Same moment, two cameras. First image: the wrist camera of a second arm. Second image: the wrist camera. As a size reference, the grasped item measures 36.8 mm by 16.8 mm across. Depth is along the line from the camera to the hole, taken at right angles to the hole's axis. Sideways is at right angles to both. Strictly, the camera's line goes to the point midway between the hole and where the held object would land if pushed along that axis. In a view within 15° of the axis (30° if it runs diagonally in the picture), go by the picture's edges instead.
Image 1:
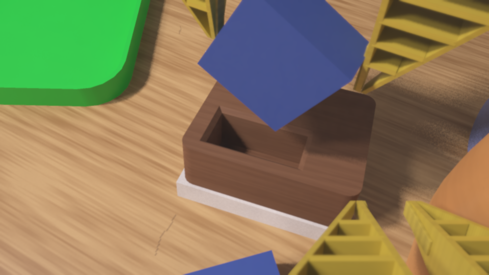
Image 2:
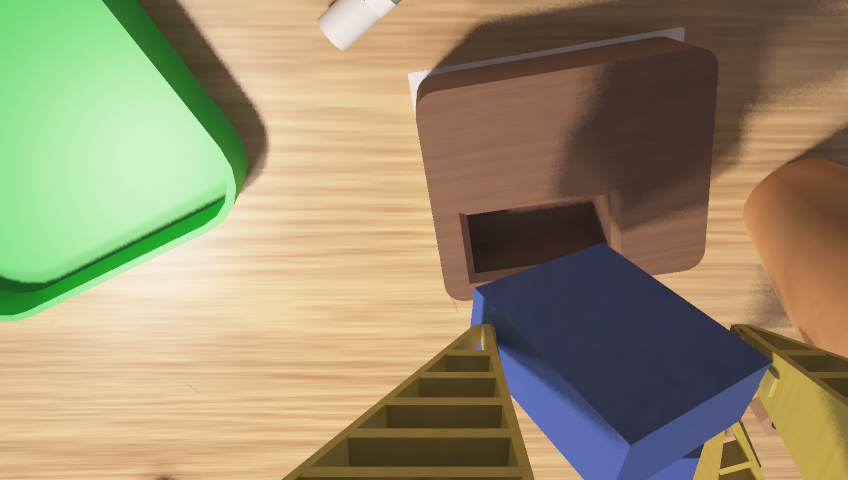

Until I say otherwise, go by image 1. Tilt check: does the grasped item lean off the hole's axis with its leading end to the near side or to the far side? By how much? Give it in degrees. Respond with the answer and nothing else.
20° to the far side

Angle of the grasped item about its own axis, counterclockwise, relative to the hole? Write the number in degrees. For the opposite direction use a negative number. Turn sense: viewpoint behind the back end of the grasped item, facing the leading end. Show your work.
Across its leading end, its midline runs from (210, 49) to (285, 115)
Matched to the hole, that would run from (206, 54) to (288, 110)
So it's rolled about 9° clockwise
=> -9

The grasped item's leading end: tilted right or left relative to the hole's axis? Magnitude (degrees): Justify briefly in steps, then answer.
Leading end at (248, 83)
30 mm back along its center line: (291, 41)
If it were straight, that would be at (254, 8)
The difference has a component of 39.6 px right
At about 3.25 px/mm, that's 39.6 / 3.25 = 12.2 mm
Its back end leans asin(12.2 / 30) = 24° that way, so its leading end points left
=> 24° left

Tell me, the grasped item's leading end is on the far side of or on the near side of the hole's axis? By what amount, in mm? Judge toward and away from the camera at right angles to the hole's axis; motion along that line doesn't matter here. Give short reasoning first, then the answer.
Image 1: leading end at (248, 83), hole at (258, 135)
Image 2: leading end at (537, 292), hole at (541, 238)
Let g be the gap along the axis, d the offset away from image 1's camera, and s the offset to the right in image 1
s ≈ -5.8 mm
In image 1 it looks 18.7 mm out along the axis: 0.69 g + 0.72 d + 0.02 s = 18.7
In image 2 it looks 11.2 mm out along the axis: 0.48 g - 0.87 d + 0.04 s = 11.2
Solving: g = 26.0 mm, d = 1.2 mm
=> 1.2 mm to the far side
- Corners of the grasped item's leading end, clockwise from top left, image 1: (222, 36), (295, 101), (275, 131), (197, 63)
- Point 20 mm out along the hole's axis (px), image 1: (262, 99)
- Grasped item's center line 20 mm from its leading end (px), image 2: (600, 348)
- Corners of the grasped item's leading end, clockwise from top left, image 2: (474, 287), (603, 242), (588, 296), (468, 345)
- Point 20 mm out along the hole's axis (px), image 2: (557, 275)
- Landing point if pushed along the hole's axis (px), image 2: (520, 241)
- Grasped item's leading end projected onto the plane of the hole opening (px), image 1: (244, 132)
